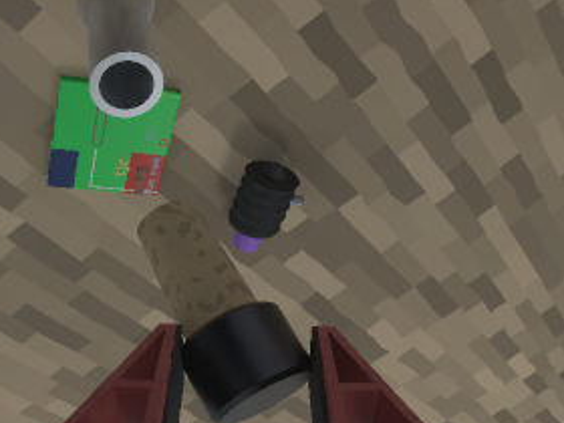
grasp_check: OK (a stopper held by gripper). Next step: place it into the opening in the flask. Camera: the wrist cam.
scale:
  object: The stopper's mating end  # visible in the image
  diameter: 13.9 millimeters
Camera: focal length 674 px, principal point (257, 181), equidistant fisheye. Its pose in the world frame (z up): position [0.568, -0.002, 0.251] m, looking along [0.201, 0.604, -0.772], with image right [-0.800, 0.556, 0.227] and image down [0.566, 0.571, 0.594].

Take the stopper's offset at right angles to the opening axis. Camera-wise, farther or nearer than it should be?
Nearer
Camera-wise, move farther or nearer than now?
Farther
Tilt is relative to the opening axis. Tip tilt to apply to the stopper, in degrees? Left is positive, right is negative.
-15.7°
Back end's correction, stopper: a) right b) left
b
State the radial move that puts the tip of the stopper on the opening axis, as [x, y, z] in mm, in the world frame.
[5.2, 1.0, 0.0]
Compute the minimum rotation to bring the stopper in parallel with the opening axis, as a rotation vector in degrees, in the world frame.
[25, 3, 0]
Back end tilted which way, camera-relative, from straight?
Away from the camera.
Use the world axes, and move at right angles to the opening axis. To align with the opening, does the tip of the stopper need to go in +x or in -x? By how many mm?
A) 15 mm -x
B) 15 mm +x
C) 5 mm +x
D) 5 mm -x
C
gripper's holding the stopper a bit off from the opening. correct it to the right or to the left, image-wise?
to the left
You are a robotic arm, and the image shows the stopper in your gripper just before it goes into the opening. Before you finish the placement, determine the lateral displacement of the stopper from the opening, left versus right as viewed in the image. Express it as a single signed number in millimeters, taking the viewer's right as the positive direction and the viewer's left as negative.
+4 mm
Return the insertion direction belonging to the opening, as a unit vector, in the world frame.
[0.00, 0.00, -1.00]
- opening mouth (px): (126, 85)
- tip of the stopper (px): (166, 220)
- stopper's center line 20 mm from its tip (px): (215, 309)
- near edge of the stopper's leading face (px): (167, 202)
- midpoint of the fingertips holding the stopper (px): (246, 352)
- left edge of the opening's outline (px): (99, 90)
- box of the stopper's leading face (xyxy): [136, 199, 195, 240]
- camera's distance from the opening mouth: 17.8 cm
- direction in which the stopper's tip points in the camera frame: [-0.48, -0.75, 0.46]
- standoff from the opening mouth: 60 mm
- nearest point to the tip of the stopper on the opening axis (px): (149, 238)
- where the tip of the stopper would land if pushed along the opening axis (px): (139, 70)
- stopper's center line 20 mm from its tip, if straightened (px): (182, 297)
